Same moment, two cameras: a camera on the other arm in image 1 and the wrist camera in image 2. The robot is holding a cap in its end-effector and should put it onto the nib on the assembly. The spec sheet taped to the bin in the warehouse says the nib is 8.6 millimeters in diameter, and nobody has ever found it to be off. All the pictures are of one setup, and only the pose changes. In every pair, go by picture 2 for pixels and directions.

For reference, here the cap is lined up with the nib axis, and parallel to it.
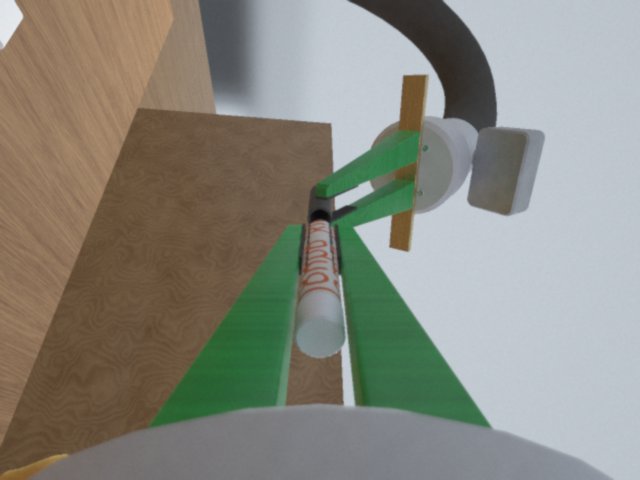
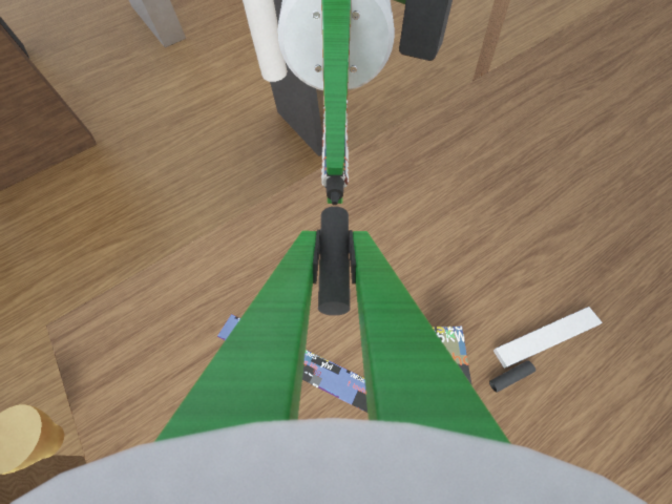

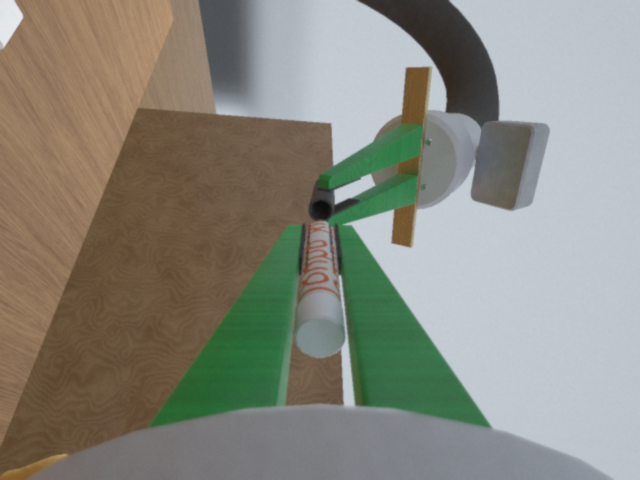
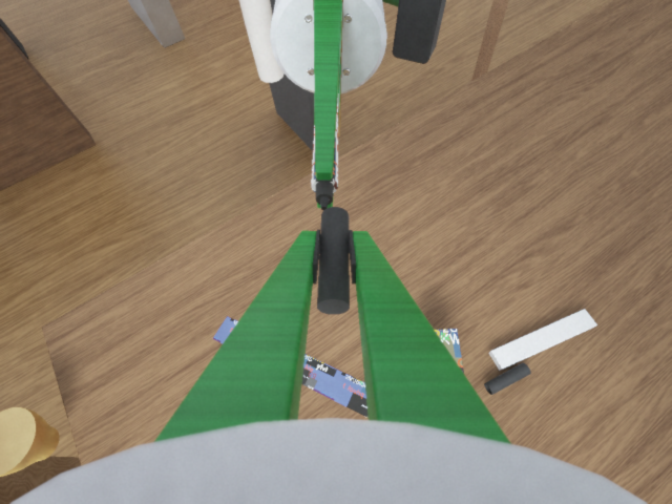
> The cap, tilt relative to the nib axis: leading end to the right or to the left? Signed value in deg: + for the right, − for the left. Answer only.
1
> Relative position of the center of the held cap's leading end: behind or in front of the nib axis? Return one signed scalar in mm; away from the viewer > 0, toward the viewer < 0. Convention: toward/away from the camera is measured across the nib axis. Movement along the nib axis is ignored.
-0.6
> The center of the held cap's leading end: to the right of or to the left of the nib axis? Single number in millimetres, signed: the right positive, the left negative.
5.0
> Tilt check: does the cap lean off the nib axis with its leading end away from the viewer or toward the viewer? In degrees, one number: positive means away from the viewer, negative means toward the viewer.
3
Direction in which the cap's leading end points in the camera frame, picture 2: [0.01, -0.81, 0.59]
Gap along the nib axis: 4.4 mm

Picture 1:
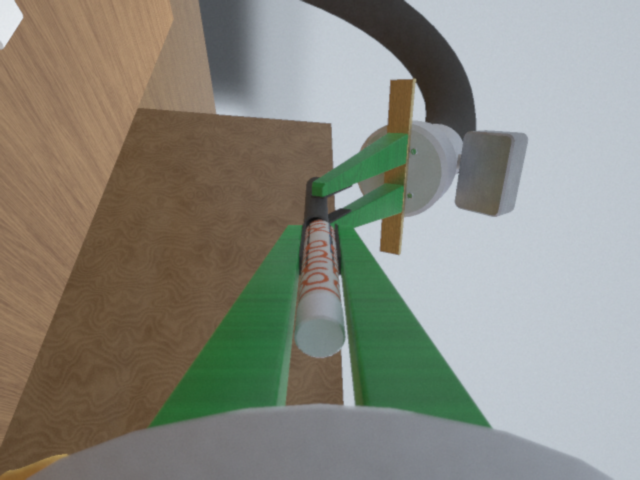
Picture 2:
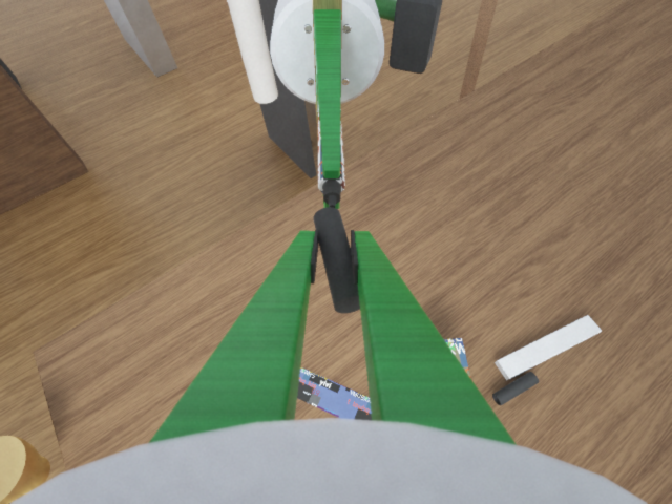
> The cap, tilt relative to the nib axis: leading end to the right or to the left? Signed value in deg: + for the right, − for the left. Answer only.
-10
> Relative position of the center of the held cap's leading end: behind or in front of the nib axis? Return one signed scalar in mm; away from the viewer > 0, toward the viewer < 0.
1.9
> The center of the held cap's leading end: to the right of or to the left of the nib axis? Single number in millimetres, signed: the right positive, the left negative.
-2.6
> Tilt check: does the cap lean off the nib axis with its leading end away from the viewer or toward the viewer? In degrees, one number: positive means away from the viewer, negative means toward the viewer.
0
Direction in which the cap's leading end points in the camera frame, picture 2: [-0.21, -0.79, 0.58]
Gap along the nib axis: 3.7 mm

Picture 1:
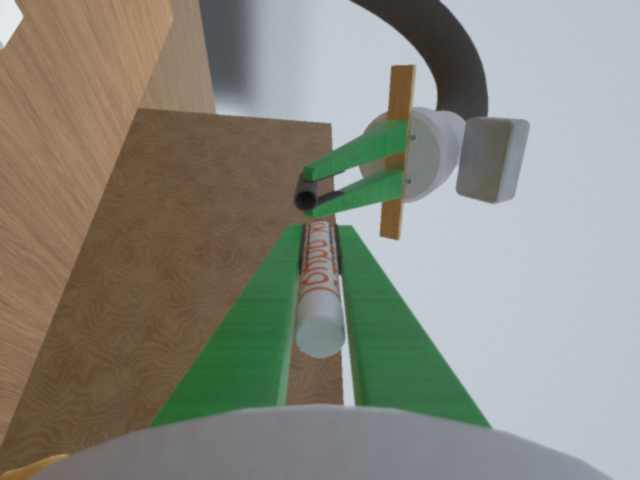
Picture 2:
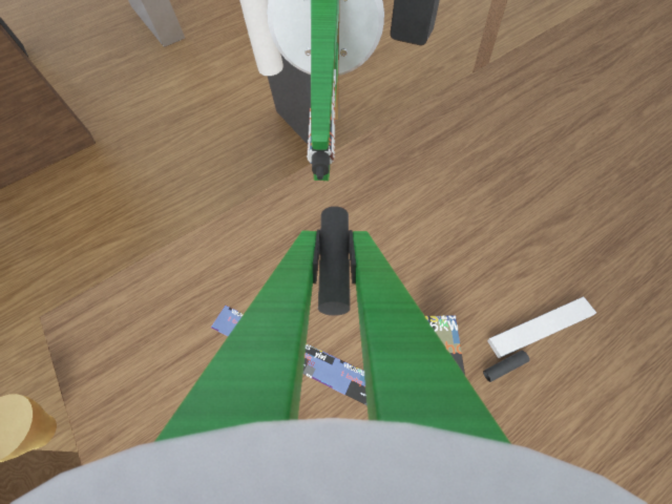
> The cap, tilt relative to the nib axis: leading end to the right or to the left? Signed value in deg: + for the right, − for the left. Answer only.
0
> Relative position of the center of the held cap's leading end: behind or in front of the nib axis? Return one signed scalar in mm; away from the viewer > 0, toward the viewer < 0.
6.8
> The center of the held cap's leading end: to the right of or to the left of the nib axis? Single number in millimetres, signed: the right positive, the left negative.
6.8
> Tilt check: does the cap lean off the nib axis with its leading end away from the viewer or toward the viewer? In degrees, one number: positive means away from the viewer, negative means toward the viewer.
0
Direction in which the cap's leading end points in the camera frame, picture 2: [0.00, -0.83, 0.55]
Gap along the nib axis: 15.0 mm
